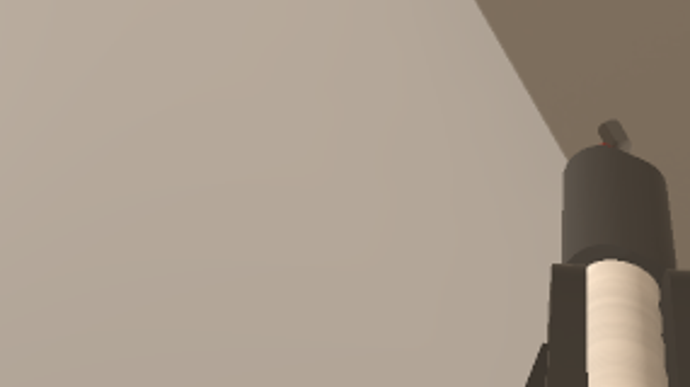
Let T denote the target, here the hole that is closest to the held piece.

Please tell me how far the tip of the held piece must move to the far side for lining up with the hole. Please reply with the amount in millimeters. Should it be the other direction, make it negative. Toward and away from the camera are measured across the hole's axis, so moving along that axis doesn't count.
4.0

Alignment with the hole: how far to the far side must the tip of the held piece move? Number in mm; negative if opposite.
4.0

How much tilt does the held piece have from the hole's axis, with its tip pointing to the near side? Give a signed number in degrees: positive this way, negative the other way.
8

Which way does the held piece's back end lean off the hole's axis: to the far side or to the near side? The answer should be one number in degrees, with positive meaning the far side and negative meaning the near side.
8

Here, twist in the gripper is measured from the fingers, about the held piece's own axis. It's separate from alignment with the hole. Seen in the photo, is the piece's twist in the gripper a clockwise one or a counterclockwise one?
It's a clockwise twist.

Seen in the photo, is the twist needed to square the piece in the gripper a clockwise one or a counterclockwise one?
It's a counterclockwise twist.

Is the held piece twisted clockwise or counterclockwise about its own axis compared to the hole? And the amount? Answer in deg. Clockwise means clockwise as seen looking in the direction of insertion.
33 degrees counterclockwise

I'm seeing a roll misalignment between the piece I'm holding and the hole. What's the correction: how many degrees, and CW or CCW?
33° CW

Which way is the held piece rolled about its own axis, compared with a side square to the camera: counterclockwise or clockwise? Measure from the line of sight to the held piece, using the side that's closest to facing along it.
clockwise

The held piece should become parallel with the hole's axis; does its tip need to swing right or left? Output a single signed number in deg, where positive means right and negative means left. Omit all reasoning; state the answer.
7

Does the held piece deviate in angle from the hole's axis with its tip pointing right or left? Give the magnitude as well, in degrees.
7 degrees left
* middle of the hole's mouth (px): [615, 138]
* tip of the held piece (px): [613, 156]
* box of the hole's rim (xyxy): [597, 119, 632, 158]
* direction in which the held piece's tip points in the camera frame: [0.06, -0.51, 0.86]
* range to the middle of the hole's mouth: 15.8 cm
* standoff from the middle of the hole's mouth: 17.3 mm
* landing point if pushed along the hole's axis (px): [623, 107]
